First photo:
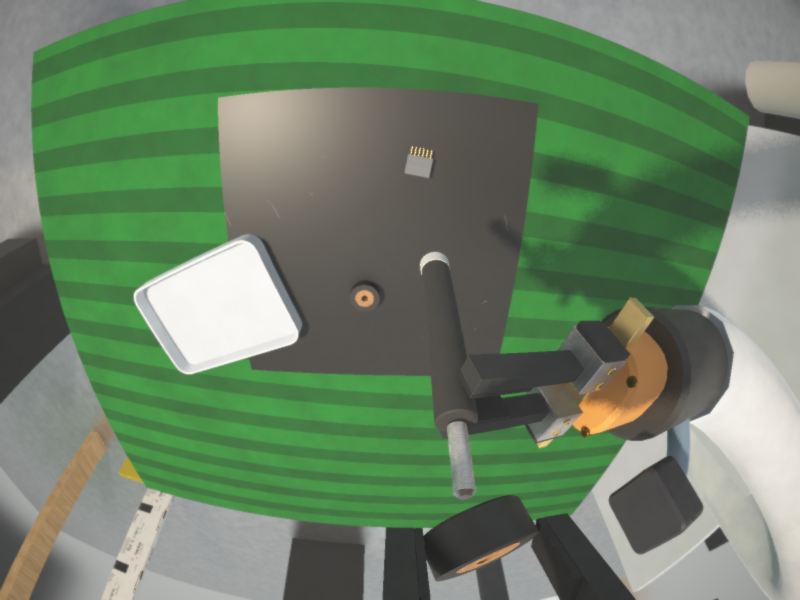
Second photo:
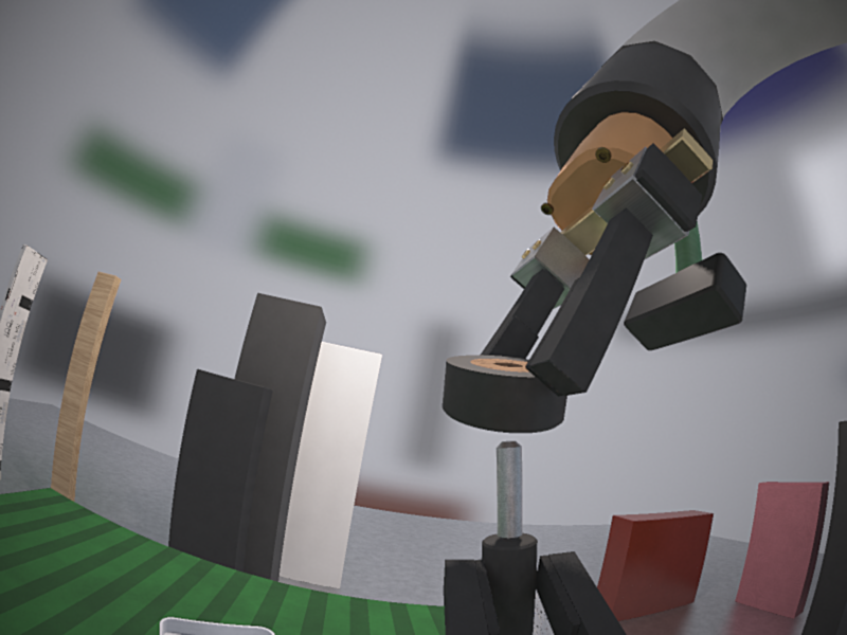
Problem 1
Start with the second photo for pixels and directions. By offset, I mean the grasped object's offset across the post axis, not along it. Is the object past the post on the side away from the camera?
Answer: No

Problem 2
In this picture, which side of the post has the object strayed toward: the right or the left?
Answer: It has strayed toward the left.

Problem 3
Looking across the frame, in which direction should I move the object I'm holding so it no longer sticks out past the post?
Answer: To the right.

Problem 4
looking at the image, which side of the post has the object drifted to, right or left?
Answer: left

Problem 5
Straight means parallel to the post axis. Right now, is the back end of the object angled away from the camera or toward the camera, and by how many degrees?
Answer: Toward the camera, 17 degrees

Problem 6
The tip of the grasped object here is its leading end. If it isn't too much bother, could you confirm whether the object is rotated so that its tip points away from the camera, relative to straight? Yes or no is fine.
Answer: Yes

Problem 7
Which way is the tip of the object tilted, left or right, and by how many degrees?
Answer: Left, 9 degrees
